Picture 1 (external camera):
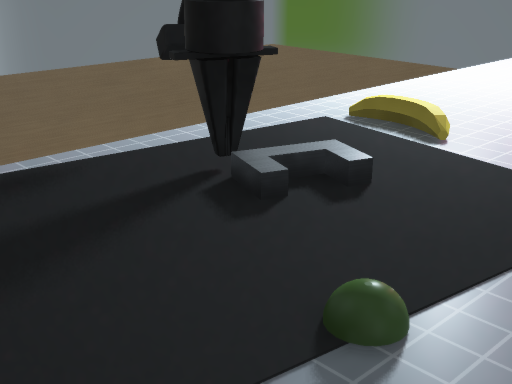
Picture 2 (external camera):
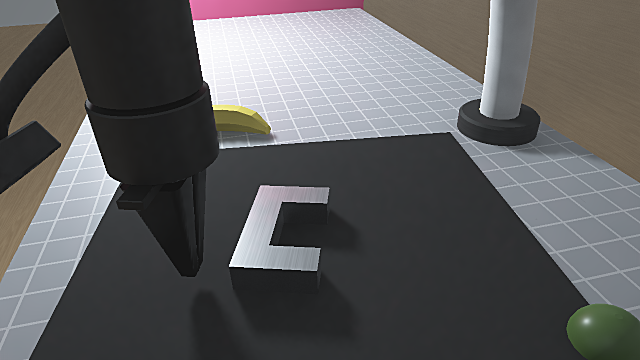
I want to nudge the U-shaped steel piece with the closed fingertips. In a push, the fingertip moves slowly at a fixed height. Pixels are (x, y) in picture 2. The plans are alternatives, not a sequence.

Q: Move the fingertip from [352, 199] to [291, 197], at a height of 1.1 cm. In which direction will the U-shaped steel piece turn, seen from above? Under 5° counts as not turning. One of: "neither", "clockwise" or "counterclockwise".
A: counterclockwise

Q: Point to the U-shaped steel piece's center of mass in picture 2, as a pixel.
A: [278, 233]

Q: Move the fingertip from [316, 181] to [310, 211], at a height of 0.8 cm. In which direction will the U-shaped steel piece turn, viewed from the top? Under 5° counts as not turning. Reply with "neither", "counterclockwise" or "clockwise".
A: clockwise

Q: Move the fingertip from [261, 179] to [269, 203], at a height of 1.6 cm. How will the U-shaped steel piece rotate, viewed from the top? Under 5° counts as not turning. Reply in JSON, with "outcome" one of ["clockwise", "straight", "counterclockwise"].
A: {"outcome": "straight"}

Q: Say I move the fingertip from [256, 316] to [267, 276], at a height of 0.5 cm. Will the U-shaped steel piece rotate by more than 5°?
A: No

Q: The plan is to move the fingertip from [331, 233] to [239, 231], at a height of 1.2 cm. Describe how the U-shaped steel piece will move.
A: It slides along with almost no turn.

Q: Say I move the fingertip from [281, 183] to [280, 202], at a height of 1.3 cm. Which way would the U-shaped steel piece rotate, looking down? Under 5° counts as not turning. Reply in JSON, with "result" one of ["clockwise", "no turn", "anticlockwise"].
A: {"result": "no turn"}

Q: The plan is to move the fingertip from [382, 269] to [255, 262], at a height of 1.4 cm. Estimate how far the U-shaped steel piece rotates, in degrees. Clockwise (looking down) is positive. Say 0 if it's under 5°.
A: 36

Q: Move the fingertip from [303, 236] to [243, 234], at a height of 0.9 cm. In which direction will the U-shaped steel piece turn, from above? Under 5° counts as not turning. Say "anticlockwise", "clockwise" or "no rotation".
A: no rotation

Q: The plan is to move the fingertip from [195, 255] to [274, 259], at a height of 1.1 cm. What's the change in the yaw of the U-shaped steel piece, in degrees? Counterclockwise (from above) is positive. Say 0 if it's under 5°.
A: 26

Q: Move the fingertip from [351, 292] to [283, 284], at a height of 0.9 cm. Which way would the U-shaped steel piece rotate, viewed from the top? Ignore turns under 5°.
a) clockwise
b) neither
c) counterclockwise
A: a

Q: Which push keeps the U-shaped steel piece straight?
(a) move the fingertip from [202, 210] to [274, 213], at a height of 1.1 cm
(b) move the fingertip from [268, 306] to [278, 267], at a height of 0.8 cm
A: (b)

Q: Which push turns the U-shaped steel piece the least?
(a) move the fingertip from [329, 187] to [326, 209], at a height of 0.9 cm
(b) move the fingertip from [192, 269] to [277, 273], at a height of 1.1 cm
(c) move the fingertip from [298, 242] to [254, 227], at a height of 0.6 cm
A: (c)
